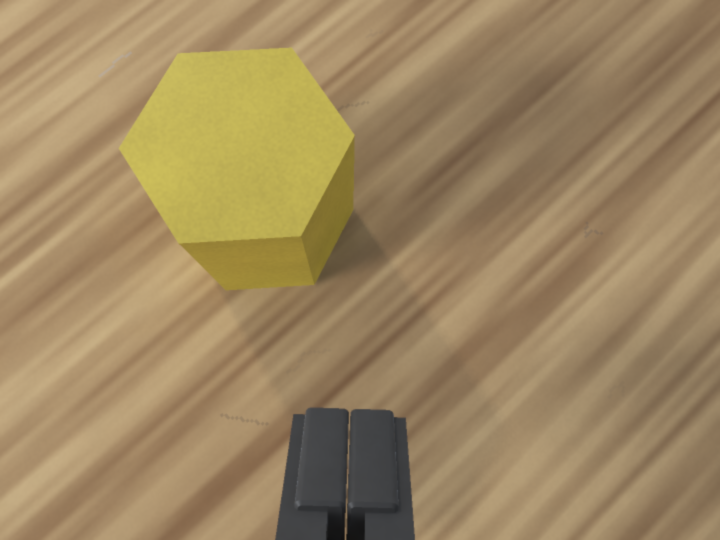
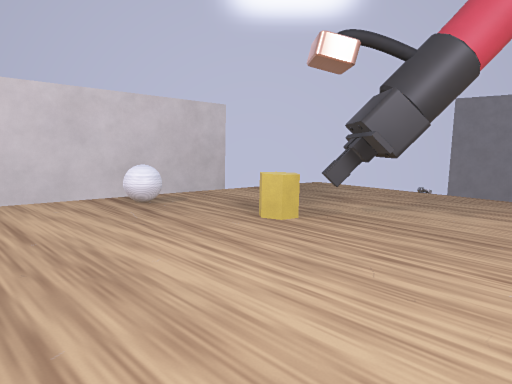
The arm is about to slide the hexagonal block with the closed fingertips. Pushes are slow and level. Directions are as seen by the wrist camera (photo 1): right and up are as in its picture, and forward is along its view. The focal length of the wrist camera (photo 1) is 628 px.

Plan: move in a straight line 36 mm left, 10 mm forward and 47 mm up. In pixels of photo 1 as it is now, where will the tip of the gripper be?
(153, 180)

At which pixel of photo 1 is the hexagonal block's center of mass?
(254, 183)

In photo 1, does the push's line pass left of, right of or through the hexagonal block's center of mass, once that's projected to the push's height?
Left of it

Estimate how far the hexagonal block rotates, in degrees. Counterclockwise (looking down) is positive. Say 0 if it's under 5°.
-37
